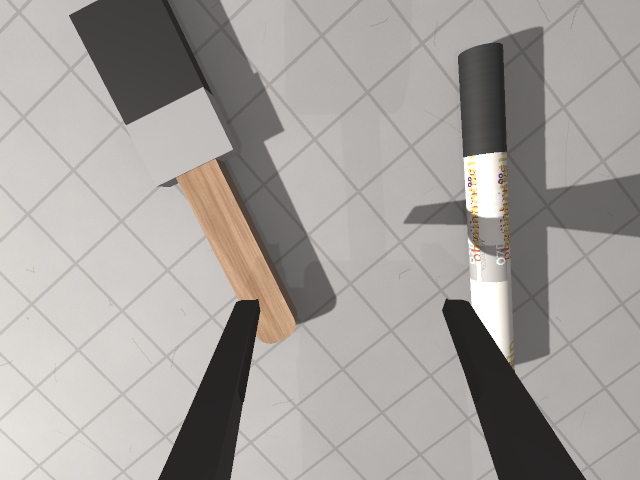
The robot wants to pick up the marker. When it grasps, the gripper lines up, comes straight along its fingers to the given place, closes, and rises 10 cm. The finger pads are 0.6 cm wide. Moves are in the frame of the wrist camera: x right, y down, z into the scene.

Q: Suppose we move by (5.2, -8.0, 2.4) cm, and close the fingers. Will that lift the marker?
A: Yes

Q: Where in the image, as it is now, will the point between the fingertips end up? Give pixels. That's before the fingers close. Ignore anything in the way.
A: (473, 97)

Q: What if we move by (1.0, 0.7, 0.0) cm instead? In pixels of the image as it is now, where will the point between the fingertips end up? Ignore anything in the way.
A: (380, 325)

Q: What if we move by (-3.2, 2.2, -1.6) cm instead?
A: (244, 391)

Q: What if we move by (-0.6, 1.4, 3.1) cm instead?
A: (330, 323)

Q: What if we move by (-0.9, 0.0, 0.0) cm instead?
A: (325, 304)

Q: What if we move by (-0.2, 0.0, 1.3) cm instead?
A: (343, 298)

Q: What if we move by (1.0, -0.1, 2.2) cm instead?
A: (371, 292)

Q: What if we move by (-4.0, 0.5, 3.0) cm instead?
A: (250, 303)
